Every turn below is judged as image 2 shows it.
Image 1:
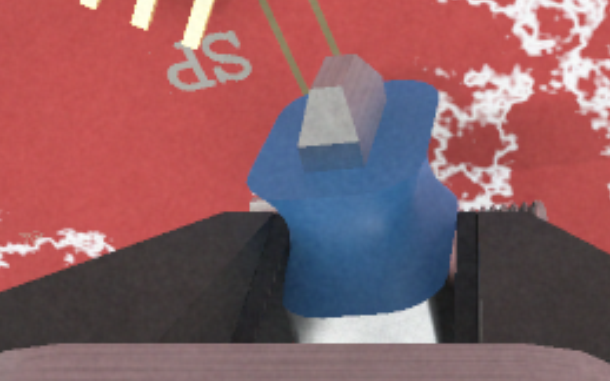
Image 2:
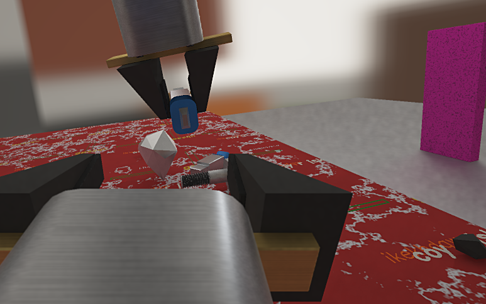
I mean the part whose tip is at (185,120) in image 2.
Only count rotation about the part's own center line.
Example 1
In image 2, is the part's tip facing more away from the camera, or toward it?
toward

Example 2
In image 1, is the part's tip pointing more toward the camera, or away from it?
toward
